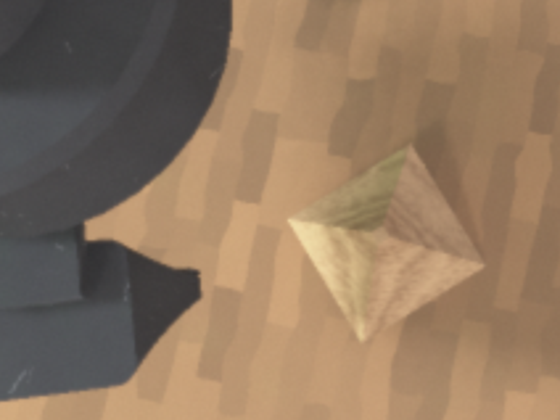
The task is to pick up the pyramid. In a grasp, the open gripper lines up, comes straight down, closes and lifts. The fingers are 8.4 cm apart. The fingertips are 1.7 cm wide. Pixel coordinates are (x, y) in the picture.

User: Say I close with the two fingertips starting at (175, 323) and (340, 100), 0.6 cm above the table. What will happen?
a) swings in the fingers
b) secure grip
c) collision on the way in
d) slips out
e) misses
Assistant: e
